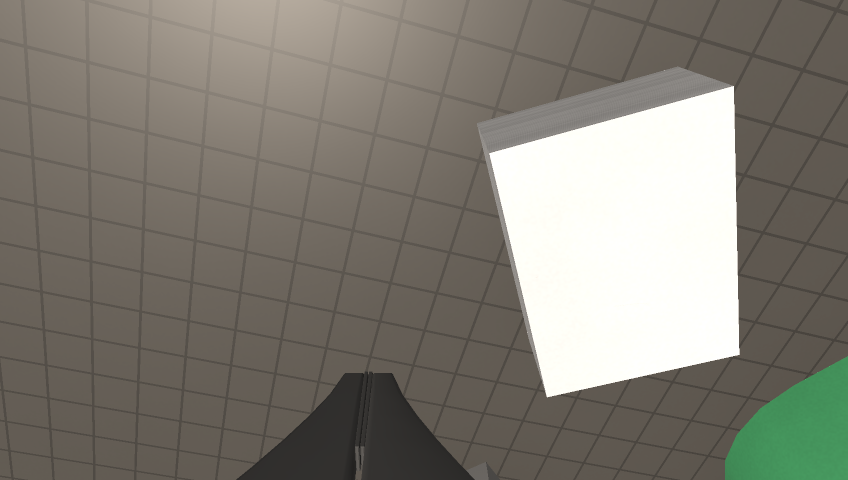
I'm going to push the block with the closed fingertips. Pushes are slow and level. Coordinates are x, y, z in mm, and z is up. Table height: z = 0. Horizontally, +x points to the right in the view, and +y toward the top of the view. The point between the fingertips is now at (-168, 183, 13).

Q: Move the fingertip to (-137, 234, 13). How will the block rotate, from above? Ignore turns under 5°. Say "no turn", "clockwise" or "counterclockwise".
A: clockwise
